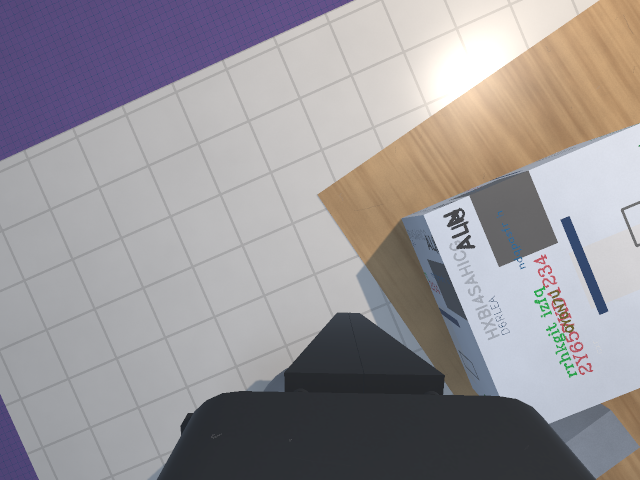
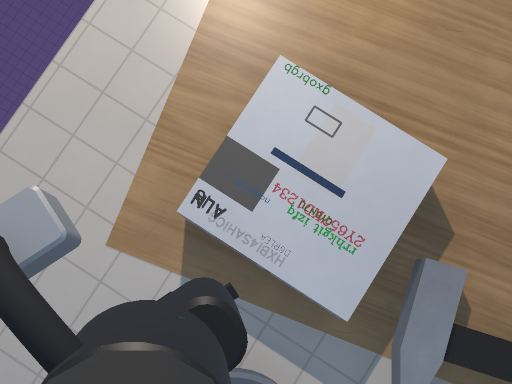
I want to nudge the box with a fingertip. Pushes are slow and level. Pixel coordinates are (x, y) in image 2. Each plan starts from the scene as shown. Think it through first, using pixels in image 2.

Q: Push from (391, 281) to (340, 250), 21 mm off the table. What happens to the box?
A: Center of mass: (309, 190)
Looking along the push, its line passes 24 mm left of the center of mass.
Pushing on the left turns it clockwise.
Answer: It slides, and turns clockwise by about 10° (seen from above).

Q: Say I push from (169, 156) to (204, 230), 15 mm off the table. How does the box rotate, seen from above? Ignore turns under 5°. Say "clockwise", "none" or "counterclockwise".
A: Center of mass: (309, 190)
Looking along the push, its line passes 81 mm right of the center of mass.
Pushing on the right turns it counterclockwise.
Answer: counterclockwise
